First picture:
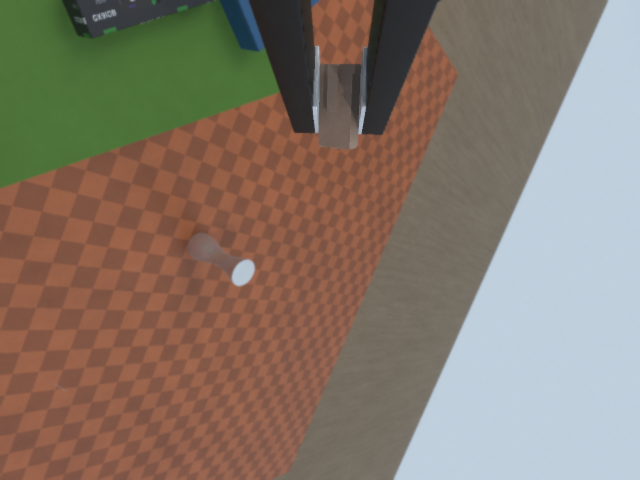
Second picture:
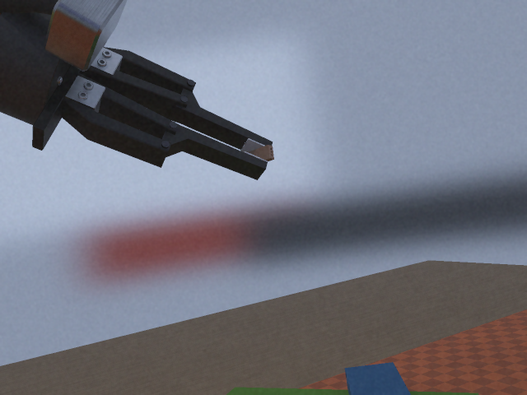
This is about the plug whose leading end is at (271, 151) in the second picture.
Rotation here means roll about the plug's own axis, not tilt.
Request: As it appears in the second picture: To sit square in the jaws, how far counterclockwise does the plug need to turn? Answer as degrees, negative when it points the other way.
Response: -29
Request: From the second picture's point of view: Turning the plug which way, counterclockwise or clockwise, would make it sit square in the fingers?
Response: clockwise
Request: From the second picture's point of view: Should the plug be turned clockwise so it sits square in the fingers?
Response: yes
